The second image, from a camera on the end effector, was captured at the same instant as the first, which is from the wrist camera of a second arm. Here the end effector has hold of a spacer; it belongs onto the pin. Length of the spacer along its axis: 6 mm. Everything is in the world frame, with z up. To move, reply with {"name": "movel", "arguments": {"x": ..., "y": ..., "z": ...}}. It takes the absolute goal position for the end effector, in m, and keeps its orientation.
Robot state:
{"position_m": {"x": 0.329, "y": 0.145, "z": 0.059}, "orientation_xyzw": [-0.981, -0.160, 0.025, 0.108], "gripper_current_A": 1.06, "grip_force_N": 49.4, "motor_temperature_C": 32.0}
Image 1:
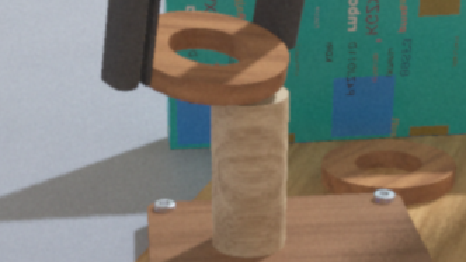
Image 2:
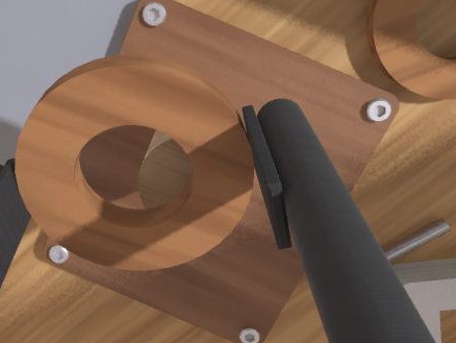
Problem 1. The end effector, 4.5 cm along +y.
{"name": "movel", "arguments": {"x": 0.329, "y": 0.190, "z": 0.059}}
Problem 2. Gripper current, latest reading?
1.06 A
